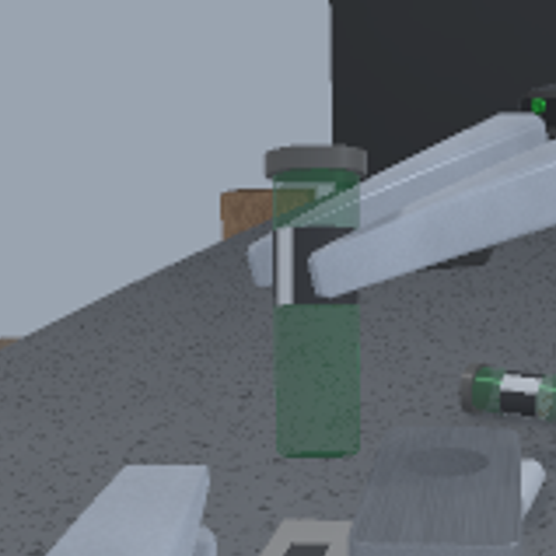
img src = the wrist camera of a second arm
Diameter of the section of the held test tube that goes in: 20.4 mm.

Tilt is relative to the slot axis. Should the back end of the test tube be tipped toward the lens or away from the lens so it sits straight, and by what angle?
Toward the lens, 13°

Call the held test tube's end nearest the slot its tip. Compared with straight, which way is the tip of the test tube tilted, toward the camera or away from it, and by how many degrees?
Toward the camera, 13°

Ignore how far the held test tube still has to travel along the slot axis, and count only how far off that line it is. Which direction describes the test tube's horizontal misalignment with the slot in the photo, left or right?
Left
